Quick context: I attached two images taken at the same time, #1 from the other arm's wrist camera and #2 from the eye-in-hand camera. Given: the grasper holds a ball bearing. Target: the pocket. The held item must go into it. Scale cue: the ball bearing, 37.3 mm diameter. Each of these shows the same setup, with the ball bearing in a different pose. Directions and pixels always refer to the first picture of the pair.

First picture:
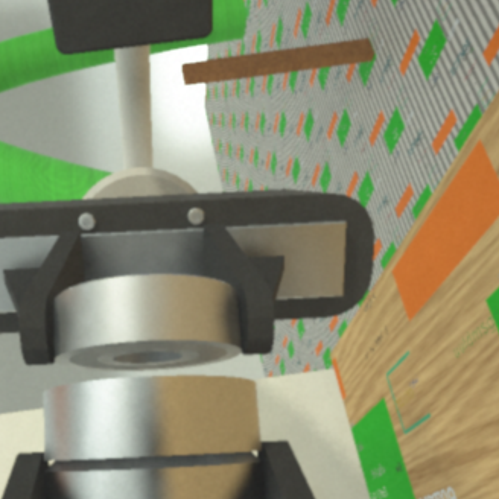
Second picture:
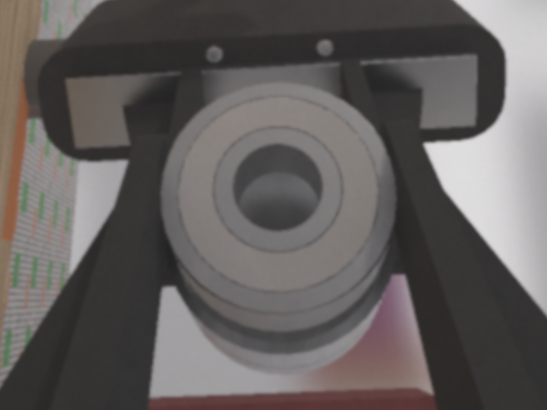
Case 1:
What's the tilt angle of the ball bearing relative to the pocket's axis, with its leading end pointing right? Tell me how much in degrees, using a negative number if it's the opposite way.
0
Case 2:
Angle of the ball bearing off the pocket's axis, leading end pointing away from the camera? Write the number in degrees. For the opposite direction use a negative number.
0
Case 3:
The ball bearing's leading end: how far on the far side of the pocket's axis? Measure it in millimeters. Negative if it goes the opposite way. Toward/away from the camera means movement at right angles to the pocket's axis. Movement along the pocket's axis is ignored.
0
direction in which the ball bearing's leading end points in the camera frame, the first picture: [0.05, 0.98, -0.19]
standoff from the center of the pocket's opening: 6 mm

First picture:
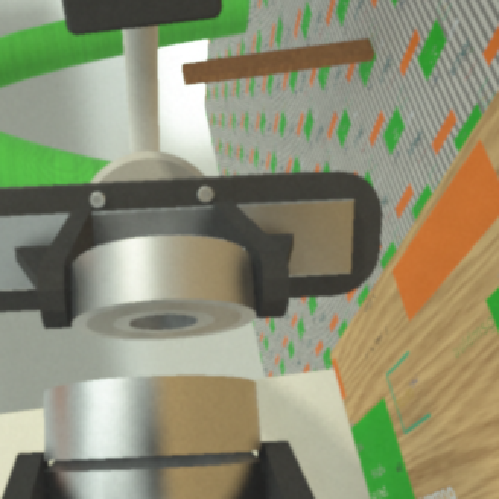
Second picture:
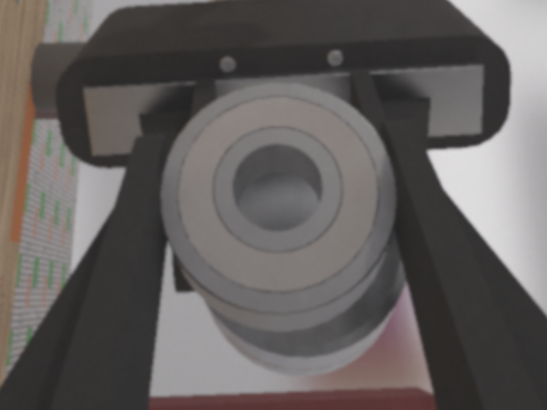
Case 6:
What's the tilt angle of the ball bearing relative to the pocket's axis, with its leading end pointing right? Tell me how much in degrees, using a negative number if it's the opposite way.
0
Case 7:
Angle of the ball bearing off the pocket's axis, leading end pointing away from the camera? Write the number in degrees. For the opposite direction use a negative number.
0
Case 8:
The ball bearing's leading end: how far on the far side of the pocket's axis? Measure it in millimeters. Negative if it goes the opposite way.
1
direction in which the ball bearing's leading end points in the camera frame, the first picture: [0.04, 0.98, -0.19]
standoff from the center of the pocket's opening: 14 mm

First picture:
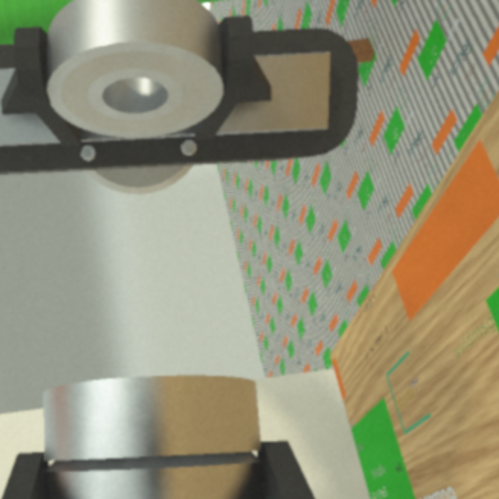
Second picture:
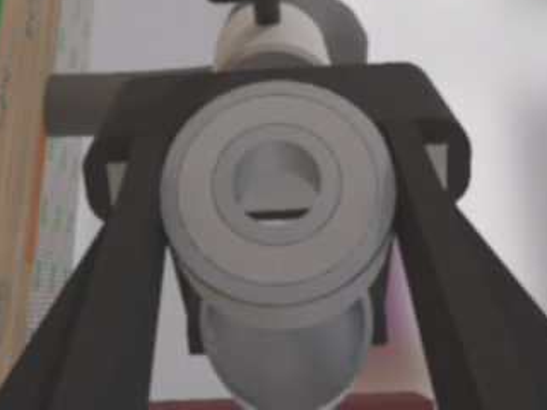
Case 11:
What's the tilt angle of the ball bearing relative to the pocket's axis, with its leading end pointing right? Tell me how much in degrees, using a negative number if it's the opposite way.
-2
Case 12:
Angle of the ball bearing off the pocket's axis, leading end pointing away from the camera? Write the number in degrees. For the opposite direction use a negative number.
3
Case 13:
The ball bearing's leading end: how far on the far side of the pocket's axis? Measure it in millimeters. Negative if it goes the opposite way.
-3
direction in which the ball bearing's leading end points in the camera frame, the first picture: [0.02, 0.99, -0.13]
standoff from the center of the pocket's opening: 63 mm

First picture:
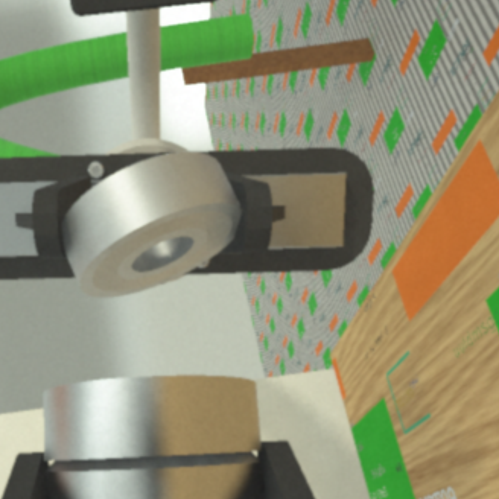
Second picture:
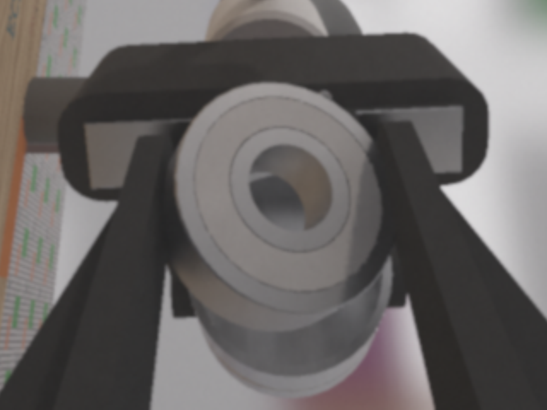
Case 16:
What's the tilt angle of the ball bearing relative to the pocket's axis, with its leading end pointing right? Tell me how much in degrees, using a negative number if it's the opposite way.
20
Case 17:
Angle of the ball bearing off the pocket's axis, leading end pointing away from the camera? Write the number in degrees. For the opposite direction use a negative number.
-2
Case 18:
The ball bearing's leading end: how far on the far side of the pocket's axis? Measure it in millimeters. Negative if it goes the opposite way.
1
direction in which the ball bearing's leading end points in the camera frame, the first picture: [0.38, 0.89, -0.23]
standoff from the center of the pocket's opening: 28 mm

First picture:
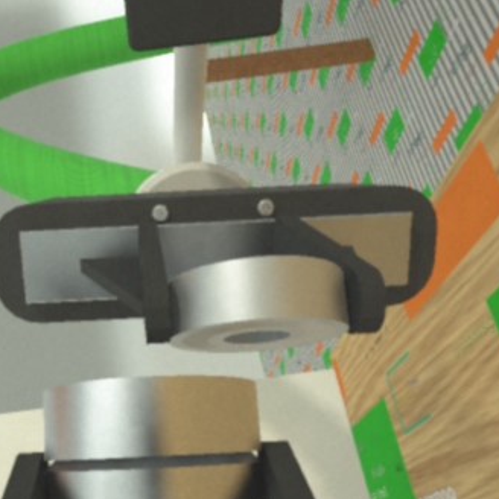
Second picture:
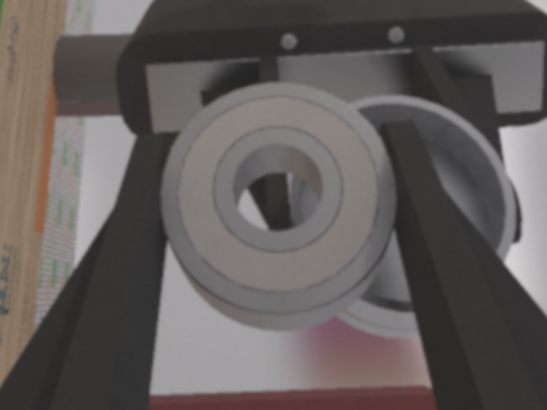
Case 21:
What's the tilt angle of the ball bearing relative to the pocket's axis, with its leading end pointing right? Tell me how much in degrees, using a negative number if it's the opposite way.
0
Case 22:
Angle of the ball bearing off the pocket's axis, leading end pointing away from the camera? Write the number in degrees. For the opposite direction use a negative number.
0
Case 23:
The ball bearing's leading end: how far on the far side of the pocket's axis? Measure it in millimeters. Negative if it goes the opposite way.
8
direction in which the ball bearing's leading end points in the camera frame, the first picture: [0.05, 0.98, -0.19]
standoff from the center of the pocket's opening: 11 mm
